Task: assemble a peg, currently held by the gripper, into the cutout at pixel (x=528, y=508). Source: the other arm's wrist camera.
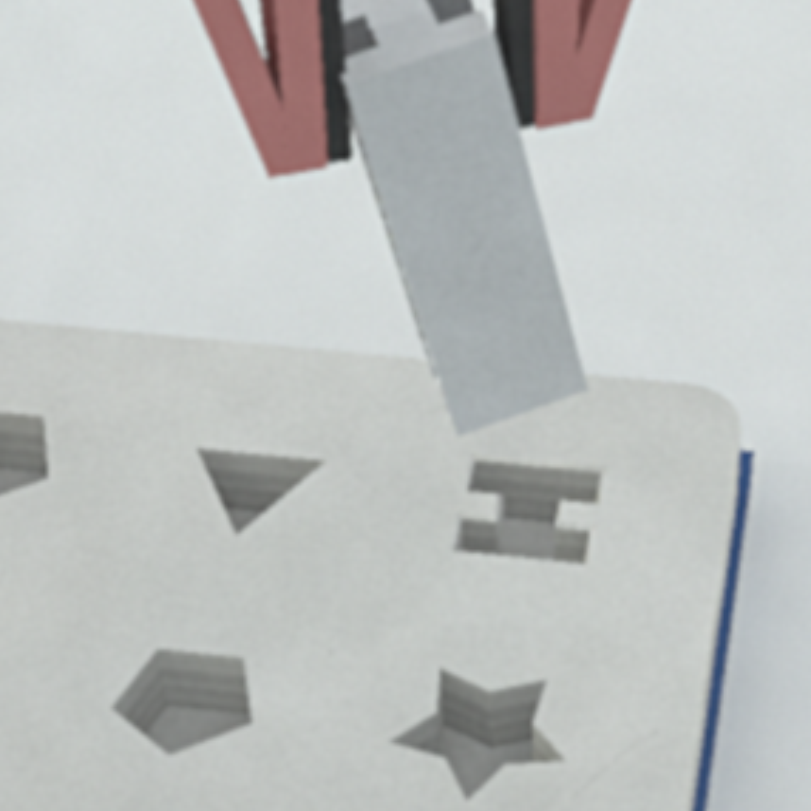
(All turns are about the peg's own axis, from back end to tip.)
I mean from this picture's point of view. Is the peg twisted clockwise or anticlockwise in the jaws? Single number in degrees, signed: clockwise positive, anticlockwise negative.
0
